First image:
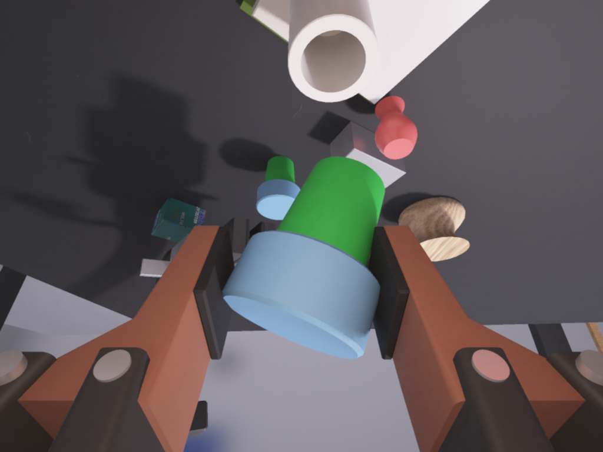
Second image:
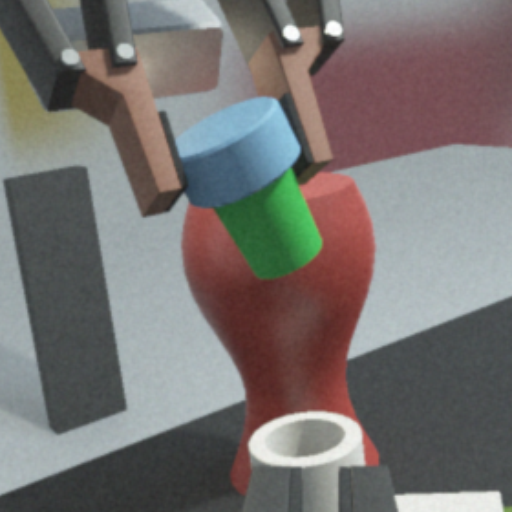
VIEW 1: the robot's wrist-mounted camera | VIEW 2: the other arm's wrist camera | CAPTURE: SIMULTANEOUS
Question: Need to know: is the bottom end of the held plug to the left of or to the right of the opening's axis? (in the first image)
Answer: Right
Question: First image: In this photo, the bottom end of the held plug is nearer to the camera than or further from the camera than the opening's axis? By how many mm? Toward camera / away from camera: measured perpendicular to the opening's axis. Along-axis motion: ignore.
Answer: 0.8 mm further
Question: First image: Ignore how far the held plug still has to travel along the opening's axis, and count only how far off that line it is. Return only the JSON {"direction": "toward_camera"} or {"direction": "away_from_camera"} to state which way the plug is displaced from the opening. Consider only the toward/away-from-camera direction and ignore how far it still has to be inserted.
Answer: {"direction": "away_from_camera"}
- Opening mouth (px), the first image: [333, 64]
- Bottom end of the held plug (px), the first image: [347, 184]
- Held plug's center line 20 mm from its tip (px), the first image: [325, 238]
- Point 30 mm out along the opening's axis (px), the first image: [337, 114]
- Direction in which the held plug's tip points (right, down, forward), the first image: [0.37, -0.81, 0.45]
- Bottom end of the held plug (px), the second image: [288, 256]
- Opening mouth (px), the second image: [304, 437]
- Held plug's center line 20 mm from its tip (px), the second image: [259, 202]
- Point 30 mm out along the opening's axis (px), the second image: [294, 350]
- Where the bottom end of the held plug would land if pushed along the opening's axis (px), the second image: [309, 436]
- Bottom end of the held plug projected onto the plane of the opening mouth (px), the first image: [336, 65]
